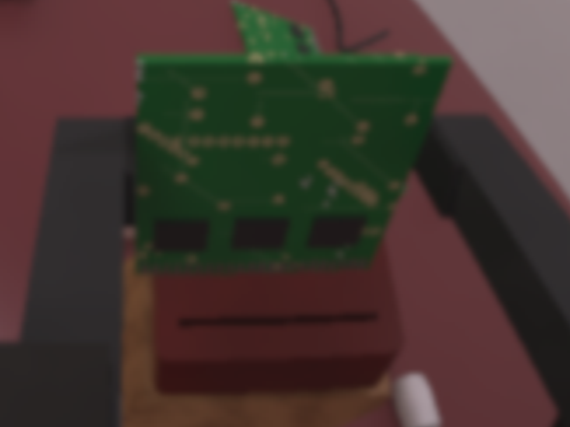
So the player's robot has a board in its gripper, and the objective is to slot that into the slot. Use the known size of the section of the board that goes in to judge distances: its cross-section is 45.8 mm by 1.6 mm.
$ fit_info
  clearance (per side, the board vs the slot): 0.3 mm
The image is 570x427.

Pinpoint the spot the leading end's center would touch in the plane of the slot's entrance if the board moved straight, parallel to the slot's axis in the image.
x=237, y=338
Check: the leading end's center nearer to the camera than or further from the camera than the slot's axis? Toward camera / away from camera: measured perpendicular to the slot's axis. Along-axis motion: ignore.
nearer
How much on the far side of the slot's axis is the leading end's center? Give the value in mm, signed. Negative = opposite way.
-7
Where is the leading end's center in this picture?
x=254, y=270
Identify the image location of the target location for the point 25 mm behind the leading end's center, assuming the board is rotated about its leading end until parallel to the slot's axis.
x=272, y=192
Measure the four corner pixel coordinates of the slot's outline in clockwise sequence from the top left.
x=177, y=317, x=376, y=312, x=378, y=320, x=178, y=326
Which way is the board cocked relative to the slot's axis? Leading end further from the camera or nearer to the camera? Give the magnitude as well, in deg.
0 degrees
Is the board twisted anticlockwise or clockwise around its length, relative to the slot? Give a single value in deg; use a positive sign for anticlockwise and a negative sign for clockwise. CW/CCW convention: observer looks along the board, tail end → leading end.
+1
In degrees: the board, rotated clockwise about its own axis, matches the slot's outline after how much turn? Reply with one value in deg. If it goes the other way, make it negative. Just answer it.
+1
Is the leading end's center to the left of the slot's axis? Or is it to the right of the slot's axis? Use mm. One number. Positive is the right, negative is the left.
-8
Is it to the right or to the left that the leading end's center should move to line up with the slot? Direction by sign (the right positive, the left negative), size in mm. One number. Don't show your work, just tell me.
+8
